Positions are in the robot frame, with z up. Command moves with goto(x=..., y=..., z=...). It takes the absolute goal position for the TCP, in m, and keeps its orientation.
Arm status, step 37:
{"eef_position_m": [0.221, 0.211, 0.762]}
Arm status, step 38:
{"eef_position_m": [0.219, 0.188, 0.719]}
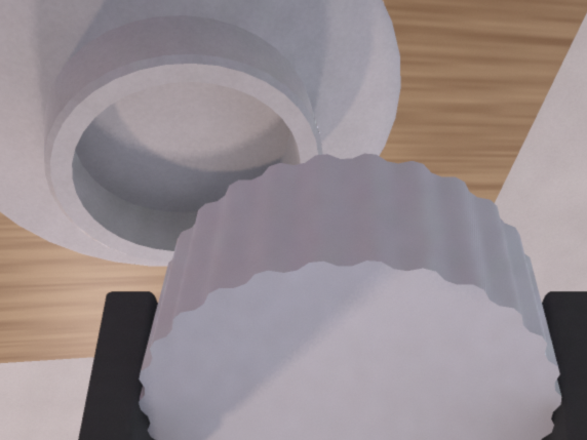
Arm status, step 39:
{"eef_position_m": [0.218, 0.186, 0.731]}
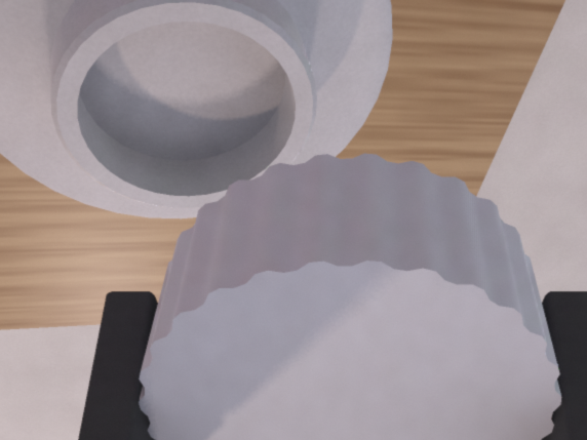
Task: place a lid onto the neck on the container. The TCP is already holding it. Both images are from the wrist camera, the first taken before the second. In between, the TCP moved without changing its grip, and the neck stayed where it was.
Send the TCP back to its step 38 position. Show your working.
Now at [0.218, 0.186, 0.731]
Move by [0.001, 0.002, -0.012]
x: 0.218 + 0.001 = 0.219
y: 0.186 + 0.002 = 0.188
z: 0.731 - 0.012 = 0.719
Final answer: goto(x=0.219, y=0.188, z=0.719)
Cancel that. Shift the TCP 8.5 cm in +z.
goto(x=0.218, y=0.186, z=0.816)
